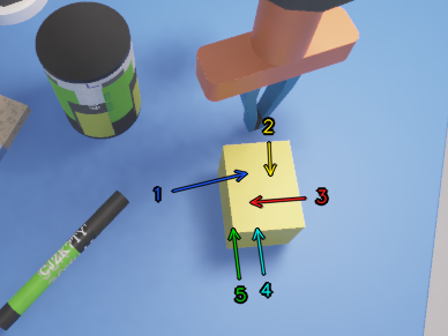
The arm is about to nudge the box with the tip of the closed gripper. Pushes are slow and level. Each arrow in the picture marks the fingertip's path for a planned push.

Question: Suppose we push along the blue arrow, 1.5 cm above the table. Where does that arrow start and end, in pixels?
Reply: From [173, 191] to [245, 173]

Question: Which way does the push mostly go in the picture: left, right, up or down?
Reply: right

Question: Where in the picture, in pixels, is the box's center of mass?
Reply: [256, 196]

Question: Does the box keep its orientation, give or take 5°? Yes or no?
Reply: No
